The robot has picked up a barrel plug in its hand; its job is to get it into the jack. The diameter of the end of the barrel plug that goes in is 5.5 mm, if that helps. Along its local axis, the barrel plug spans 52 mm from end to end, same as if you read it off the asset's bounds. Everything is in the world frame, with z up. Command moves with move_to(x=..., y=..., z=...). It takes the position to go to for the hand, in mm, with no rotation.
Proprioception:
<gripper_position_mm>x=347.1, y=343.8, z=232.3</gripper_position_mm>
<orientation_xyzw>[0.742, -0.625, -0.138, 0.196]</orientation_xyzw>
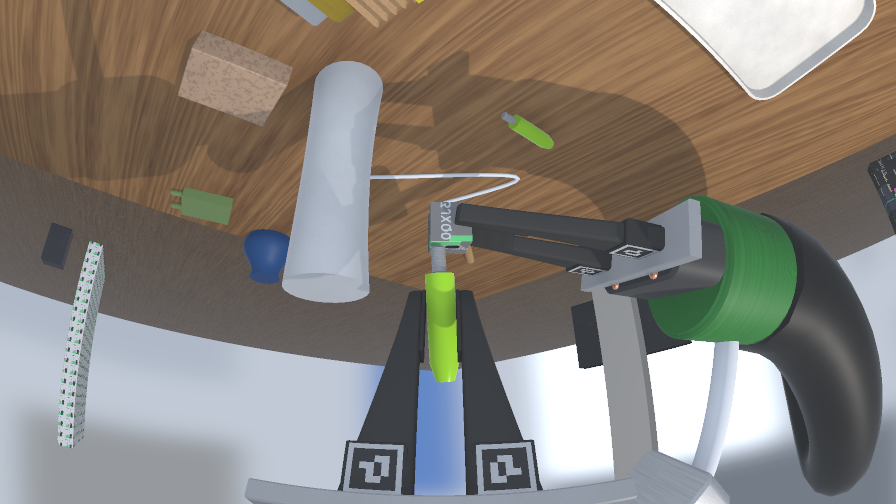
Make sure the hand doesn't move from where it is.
move_to(x=347.1, y=343.8, z=232.3)
